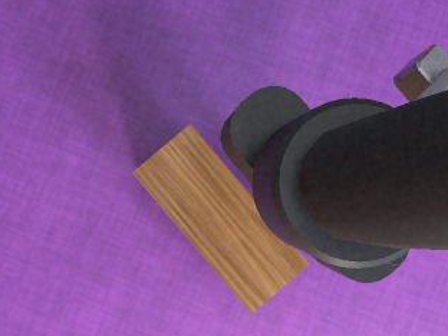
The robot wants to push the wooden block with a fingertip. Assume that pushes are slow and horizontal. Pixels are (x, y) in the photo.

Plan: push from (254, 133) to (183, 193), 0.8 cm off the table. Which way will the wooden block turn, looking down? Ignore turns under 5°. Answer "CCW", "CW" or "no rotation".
CCW
